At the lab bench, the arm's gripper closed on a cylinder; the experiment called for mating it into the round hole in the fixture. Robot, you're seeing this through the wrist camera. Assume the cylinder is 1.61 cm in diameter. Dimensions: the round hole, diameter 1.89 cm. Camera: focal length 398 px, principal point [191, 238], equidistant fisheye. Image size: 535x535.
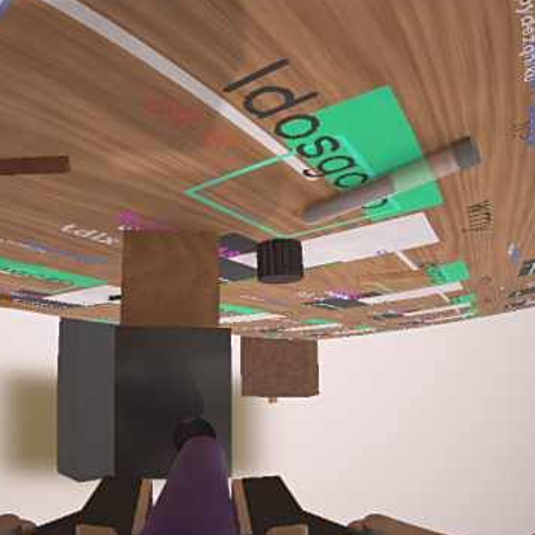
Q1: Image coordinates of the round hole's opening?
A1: [194, 438]
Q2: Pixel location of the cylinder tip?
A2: [202, 455]
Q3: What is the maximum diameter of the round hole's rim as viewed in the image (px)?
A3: 43 px
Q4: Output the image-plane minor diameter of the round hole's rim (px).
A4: 41 px
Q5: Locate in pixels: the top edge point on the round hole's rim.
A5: [194, 417]
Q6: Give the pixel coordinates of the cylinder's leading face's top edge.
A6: [202, 440]
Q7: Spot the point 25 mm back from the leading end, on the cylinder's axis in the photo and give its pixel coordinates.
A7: [200, 469]
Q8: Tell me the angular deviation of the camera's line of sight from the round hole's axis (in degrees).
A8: 12°
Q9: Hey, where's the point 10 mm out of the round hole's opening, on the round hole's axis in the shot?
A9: [197, 442]
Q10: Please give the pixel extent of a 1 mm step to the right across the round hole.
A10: 2.3
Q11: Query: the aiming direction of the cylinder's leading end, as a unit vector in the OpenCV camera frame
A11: [0.05, 0.35, 0.94]
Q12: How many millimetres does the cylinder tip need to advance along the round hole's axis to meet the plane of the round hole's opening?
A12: Can't tell exactly when looking along the axis: roughly 17 to 36 mm. A look from the side would help.
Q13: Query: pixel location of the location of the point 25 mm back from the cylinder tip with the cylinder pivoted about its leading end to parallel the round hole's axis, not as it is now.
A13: [212, 472]
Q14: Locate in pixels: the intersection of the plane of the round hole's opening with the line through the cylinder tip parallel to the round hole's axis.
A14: [194, 442]
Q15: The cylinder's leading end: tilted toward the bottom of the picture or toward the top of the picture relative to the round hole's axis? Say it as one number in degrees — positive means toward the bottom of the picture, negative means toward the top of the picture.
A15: 2
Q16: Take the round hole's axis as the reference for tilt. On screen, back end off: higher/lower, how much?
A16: Higher, 2°
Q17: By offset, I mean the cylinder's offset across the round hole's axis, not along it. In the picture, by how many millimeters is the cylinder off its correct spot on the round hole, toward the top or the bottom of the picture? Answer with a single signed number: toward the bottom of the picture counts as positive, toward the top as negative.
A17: +1.9 mm
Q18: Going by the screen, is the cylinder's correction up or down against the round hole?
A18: The correction is up on the screen.
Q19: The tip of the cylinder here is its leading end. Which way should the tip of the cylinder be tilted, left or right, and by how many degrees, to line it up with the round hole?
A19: Left, 9 degrees
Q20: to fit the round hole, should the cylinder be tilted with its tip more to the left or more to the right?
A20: left
